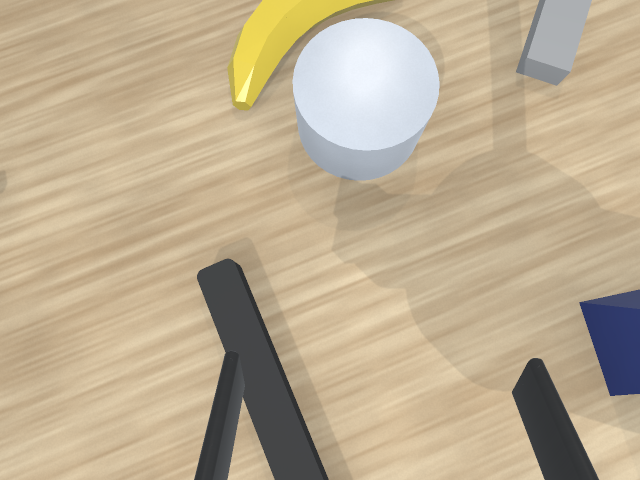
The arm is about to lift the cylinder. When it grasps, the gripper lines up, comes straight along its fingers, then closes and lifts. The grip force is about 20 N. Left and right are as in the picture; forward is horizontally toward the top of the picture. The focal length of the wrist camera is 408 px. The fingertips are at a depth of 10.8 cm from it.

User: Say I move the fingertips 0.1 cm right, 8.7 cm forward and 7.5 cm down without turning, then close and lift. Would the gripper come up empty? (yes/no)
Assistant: yes

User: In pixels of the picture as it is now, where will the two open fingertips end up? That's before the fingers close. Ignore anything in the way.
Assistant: (281, 167) and (430, 170)

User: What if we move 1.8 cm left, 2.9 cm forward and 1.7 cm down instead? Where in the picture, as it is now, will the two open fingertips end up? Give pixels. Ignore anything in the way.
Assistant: (199, 269) and (427, 273)

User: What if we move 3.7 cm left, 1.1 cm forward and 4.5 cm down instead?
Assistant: (168, 325) and (361, 330)
